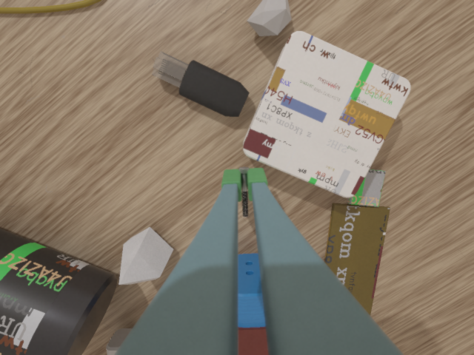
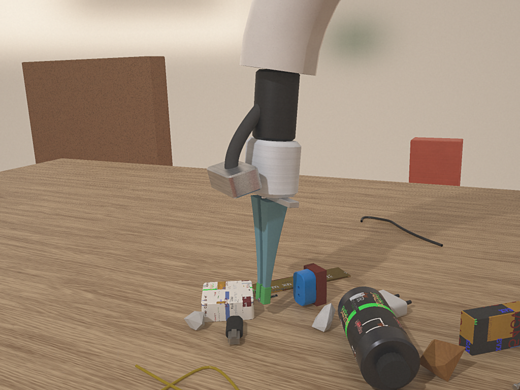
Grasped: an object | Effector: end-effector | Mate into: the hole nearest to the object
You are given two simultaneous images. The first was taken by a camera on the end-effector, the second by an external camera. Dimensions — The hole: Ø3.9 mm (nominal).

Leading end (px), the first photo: [245, 216]
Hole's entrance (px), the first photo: [249, 272]
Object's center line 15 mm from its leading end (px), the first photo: [244, 185]
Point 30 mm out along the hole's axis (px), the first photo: [246, 215]
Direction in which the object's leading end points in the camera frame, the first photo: [0.04, 0.98, 0.20]
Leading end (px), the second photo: [277, 295]
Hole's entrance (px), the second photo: [298, 287]
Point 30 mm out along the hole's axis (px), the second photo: [276, 294]
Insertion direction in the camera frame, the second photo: [0.87, -0.14, 0.47]
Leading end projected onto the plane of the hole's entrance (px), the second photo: [298, 289]
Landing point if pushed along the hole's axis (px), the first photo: [248, 271]

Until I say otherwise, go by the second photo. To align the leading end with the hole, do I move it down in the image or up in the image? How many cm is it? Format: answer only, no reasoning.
0.2 cm up

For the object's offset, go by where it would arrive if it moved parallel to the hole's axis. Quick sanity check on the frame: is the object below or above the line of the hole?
Below

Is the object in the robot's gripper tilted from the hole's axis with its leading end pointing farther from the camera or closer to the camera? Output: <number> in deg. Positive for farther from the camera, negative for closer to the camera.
-1.0

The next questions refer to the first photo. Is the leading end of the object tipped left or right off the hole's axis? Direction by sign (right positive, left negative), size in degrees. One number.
-1.1

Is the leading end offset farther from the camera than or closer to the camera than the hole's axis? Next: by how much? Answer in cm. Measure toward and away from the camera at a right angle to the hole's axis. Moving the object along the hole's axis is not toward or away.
0.1 cm farther

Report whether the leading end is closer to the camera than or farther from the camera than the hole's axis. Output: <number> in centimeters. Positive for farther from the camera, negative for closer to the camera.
+0.1
